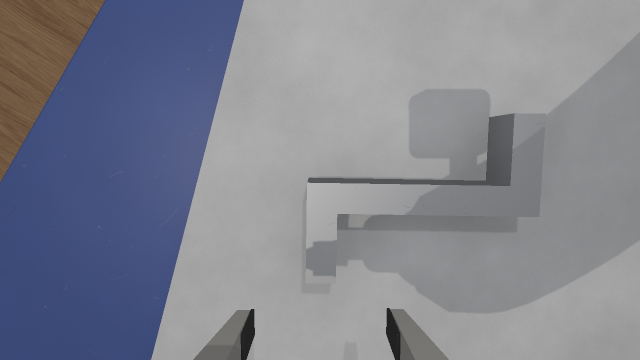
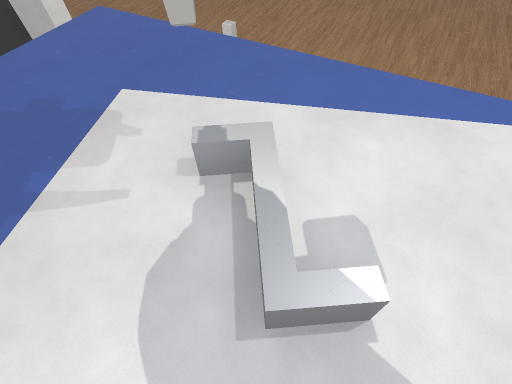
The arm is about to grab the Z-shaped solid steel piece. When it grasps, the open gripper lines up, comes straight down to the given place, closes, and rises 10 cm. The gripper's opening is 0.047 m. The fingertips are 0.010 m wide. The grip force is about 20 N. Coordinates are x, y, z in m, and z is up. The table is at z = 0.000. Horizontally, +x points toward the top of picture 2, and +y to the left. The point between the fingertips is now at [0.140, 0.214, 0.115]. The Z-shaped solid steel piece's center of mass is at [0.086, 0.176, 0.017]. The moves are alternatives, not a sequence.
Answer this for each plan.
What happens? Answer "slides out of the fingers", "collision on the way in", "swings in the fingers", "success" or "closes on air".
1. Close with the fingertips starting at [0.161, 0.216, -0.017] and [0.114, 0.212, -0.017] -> collision on the way in
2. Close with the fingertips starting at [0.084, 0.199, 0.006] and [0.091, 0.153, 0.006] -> success
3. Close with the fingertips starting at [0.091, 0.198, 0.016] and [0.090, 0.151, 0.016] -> success
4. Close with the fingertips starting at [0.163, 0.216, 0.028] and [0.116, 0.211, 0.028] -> slides out of the fingers
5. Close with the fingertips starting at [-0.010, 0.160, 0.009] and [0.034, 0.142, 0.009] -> collision on the way in
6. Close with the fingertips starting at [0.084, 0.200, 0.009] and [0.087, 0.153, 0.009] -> success
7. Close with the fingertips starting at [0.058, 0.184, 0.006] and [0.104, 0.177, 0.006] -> collision on the way in
